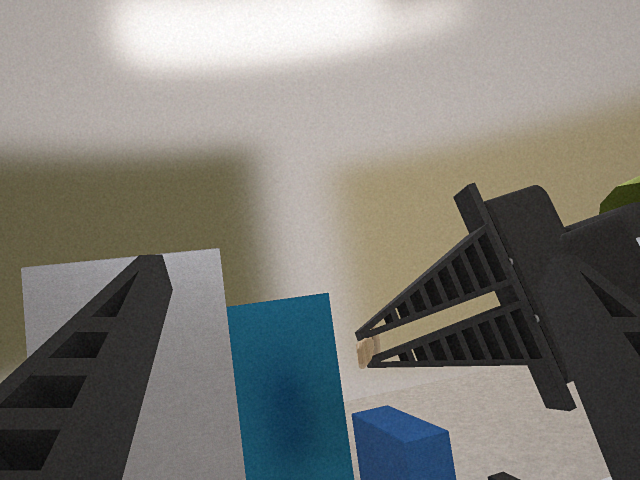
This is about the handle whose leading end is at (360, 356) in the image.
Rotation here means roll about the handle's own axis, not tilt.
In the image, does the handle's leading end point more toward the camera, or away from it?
Toward
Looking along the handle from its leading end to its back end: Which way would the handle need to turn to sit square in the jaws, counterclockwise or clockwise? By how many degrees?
13.0° counterclockwise
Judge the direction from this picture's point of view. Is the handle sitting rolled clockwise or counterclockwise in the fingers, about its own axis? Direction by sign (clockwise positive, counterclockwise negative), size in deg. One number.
13.0
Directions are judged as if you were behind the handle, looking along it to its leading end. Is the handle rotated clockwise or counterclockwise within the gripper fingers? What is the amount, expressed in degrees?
13.0° counterclockwise
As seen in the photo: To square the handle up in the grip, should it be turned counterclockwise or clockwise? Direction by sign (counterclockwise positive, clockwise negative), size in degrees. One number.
13.0
